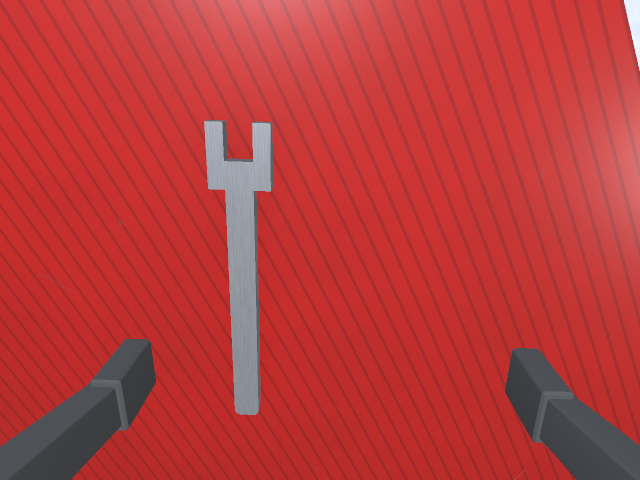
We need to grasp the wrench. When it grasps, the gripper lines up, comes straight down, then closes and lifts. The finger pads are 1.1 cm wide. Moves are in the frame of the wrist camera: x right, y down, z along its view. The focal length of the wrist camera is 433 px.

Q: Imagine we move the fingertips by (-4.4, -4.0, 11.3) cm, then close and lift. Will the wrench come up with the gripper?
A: Yes

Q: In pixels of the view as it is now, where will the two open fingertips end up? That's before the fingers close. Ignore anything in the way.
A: (152, 222) and (325, 224)
